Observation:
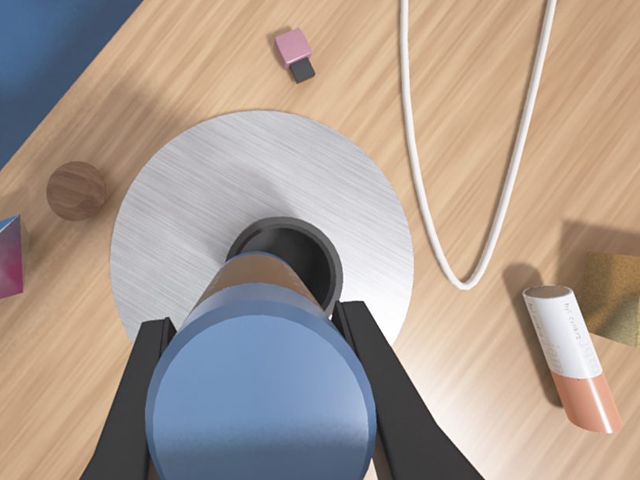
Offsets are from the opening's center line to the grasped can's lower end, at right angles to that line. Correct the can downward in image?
No

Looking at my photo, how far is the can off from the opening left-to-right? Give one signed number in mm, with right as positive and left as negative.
-12.5 mm
